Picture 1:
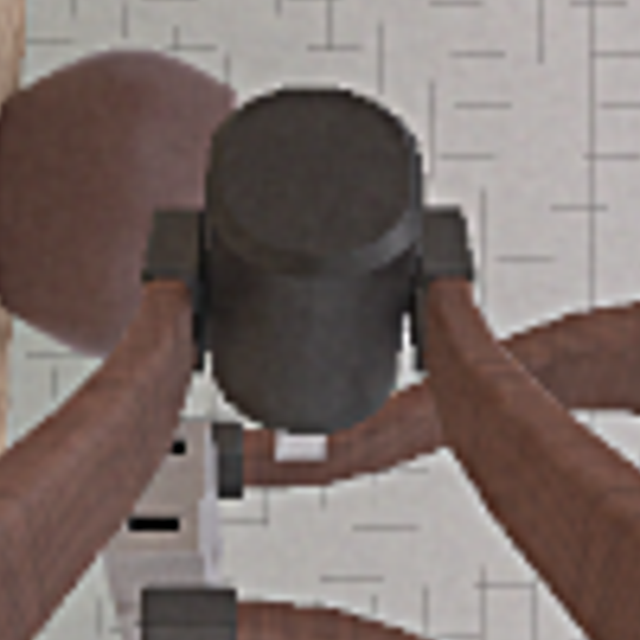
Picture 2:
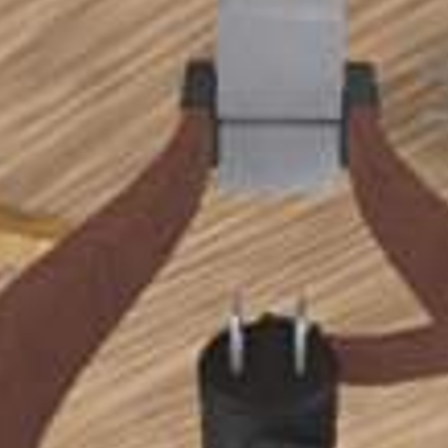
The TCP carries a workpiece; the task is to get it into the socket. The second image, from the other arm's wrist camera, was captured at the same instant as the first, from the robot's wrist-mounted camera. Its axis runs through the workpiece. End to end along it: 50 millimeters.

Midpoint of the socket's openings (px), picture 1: [157, 484]
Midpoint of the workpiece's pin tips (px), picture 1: [299, 413]
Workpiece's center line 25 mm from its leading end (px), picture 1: [307, 304]
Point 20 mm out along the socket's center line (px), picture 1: [144, 409]
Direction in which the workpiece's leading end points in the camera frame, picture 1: [-0.05, 0.64, 0.77]
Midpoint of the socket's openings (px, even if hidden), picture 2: [279, 170]
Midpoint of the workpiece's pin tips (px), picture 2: [268, 304]
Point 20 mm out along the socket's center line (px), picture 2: [278, 241]
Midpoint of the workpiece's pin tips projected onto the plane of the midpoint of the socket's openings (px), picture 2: [268, 244]
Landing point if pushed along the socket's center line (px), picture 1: [300, 472]
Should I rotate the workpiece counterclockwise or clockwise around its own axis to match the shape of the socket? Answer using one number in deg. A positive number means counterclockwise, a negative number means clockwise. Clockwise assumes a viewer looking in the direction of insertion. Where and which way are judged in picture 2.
0
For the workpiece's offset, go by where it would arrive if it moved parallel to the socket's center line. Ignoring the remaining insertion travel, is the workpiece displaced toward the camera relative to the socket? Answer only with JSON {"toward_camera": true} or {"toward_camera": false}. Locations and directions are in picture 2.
{"toward_camera": true}
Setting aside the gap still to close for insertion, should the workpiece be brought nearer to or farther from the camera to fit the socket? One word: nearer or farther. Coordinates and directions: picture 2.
farther
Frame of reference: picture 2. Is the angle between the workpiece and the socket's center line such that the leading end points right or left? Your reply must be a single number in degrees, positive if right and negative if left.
0
